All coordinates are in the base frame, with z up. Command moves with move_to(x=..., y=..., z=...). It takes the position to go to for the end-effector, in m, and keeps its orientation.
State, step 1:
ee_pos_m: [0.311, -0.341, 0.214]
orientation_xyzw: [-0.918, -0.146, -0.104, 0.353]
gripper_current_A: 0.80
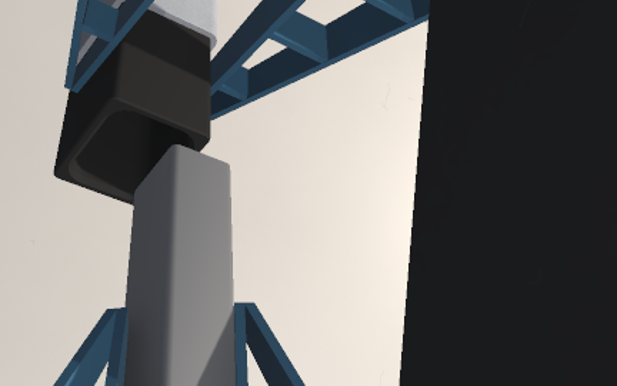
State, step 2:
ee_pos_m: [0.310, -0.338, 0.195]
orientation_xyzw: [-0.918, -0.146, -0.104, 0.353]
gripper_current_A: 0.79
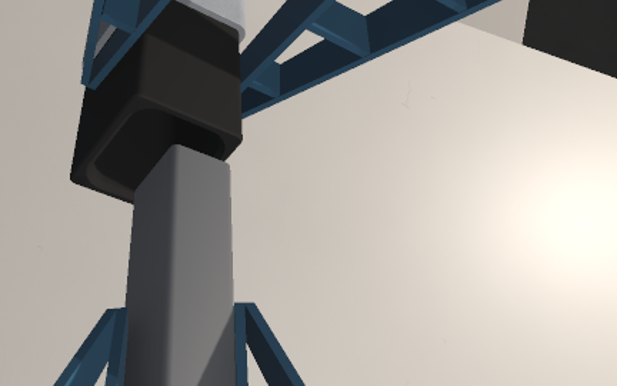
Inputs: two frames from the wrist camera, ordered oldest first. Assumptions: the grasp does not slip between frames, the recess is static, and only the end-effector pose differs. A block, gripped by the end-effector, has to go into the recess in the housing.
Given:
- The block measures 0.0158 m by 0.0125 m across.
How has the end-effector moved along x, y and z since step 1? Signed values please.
[-0.001, 0.003, -0.019]
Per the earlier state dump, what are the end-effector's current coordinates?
[0.310, -0.338, 0.195]
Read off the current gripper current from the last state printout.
0.79 A
